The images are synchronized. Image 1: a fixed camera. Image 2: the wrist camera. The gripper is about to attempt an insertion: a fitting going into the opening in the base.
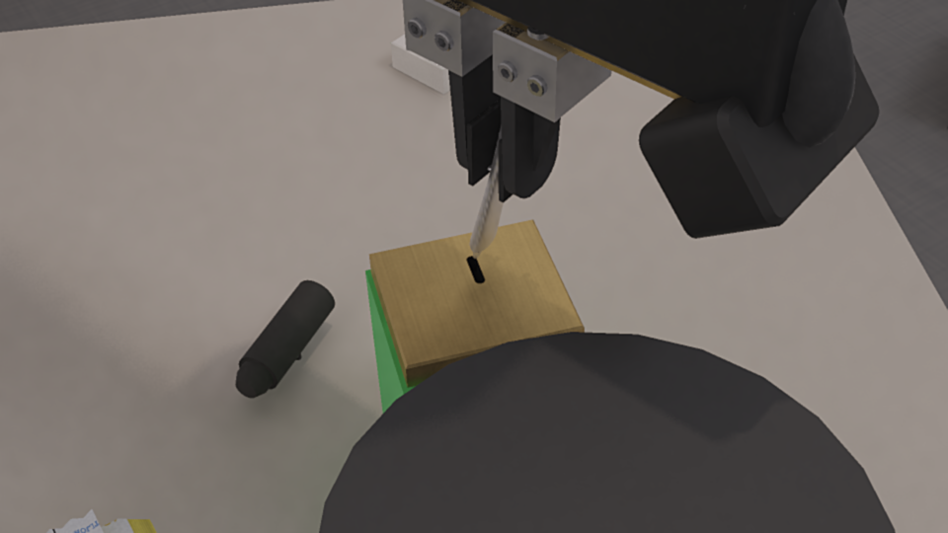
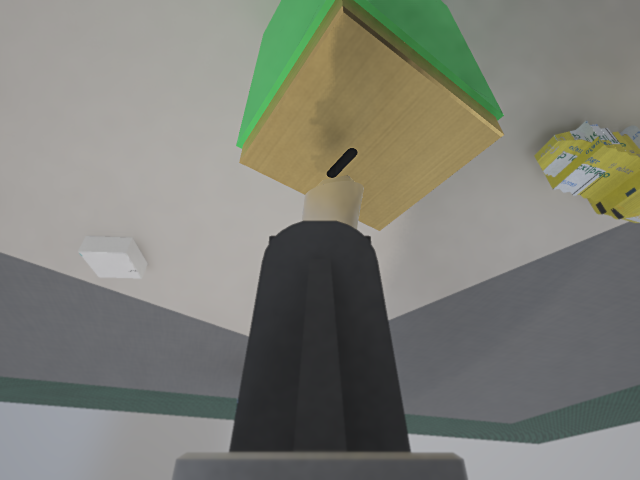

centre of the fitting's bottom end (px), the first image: (479, 250)
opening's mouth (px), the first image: (475, 269)
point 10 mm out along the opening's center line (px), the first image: (474, 242)
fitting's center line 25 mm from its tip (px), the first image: (498, 181)
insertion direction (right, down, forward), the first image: [0.02, 0.71, 0.70]
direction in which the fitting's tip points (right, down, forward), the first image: [-0.18, 0.67, 0.72]
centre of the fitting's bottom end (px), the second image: (335, 179)
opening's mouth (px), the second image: (341, 163)
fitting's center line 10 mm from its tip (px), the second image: (331, 204)
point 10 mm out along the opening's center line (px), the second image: (342, 191)
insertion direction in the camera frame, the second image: [0.01, -0.79, 0.62]
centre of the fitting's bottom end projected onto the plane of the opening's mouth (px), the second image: (335, 162)
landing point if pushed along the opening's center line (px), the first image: (480, 266)
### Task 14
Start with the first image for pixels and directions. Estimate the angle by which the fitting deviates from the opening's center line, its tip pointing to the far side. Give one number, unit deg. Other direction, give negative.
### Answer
+2
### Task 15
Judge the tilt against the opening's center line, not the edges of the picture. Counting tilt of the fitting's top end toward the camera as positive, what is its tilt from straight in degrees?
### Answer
2°
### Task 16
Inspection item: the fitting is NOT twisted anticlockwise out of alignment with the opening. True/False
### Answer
True
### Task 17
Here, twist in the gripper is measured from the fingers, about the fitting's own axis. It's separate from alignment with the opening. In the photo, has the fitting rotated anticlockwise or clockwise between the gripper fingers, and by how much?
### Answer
It has rotated 18° anticlockwise between the fingers.
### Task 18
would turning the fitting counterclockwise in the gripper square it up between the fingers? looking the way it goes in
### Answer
no
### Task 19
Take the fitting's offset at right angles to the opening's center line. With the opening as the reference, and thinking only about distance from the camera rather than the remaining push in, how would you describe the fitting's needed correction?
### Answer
Closer to the camera
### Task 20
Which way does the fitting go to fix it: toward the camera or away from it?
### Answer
Toward the camera, 1.0 mm.
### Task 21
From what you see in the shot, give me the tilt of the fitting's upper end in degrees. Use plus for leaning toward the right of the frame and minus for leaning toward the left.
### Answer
12°
